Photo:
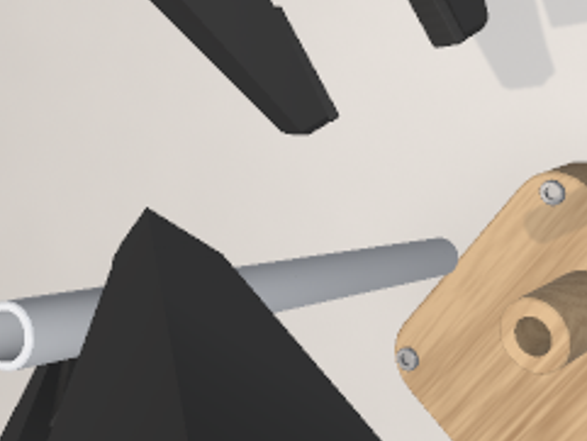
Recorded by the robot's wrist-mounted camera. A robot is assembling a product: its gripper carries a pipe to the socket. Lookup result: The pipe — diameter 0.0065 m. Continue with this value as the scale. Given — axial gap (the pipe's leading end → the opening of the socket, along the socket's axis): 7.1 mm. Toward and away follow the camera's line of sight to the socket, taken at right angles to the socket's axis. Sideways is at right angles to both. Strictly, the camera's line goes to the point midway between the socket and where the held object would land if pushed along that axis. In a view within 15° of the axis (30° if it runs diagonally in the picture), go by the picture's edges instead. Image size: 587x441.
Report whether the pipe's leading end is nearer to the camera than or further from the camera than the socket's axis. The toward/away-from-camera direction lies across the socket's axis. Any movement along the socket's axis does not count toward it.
further
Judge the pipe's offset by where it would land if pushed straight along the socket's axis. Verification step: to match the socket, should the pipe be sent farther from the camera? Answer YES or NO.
NO
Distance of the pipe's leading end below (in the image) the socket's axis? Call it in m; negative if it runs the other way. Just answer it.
-0.018
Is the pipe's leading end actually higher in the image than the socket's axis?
yes
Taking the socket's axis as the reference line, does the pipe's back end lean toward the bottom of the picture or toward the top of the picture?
up
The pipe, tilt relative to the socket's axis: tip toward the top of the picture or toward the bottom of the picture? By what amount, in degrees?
down, 3.0°
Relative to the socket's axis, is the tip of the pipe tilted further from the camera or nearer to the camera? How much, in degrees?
further, 14.0°
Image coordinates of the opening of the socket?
[532, 336]
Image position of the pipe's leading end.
[440, 256]
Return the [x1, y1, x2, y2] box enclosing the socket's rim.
[514, 316, 551, 356]
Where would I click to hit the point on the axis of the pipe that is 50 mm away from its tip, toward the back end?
[321, 278]
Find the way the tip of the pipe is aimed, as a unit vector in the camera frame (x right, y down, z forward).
[0.53, 0.15, 0.83]
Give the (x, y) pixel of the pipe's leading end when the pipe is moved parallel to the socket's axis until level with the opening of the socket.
[460, 248]
